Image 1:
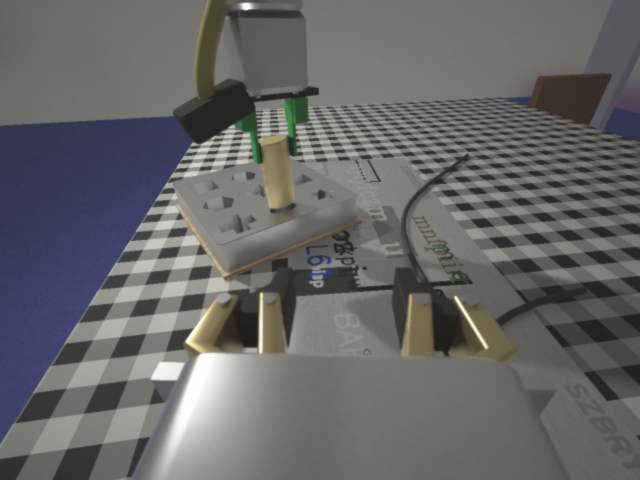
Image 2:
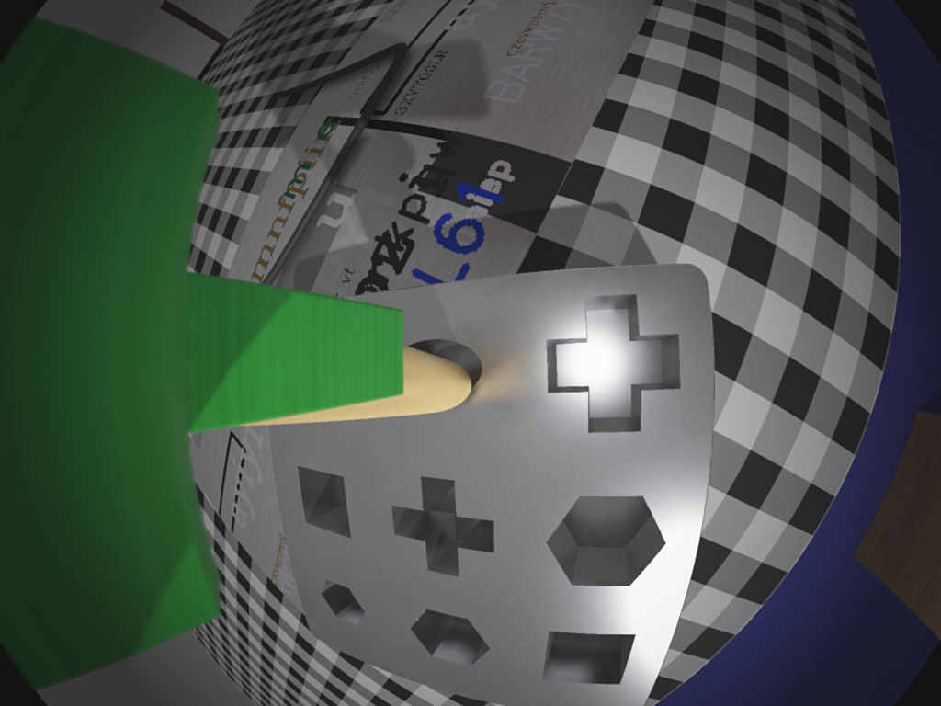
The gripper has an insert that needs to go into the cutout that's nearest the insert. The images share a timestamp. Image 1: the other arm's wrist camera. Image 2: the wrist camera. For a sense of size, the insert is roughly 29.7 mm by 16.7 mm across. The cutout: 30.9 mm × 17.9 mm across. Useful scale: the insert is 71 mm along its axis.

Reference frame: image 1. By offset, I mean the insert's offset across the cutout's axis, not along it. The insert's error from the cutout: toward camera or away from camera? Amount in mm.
Away from camera, 4.6 mm.

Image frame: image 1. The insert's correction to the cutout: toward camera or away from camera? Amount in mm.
Toward camera, 4.6 mm.

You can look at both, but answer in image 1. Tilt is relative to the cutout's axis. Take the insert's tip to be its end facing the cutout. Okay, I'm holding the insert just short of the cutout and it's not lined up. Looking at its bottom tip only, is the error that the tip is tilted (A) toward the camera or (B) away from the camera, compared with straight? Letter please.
B

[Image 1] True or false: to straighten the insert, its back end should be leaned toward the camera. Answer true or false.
false

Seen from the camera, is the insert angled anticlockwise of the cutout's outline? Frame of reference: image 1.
No

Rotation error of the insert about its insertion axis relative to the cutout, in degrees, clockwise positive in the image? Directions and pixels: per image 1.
+2

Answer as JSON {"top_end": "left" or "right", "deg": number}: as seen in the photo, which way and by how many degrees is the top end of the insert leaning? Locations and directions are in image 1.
{"top_end": "left", "deg": 2}

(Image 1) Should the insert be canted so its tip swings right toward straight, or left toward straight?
Left
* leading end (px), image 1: (282, 203)
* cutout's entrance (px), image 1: (283, 207)
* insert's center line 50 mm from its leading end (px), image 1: (275, 160)
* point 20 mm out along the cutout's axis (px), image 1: (281, 190)
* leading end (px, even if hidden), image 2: (423, 384)
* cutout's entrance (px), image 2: (433, 369)
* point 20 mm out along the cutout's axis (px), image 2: (397, 370)
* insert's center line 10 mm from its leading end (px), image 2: (408, 382)
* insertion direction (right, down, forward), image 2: [0.35, 0.03, 0.94]
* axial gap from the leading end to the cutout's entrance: 3.3 mm
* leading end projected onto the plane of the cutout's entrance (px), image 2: (428, 383)
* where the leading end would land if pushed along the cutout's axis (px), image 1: (282, 205)

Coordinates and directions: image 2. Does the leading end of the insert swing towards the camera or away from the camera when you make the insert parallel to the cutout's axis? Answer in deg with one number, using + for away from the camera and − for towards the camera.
-6

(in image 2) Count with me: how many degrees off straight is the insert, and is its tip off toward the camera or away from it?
6 degrees, away from the camera.

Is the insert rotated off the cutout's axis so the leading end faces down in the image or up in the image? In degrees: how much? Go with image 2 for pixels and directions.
down, 5 degrees

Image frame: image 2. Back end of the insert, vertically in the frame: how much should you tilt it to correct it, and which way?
5°, down
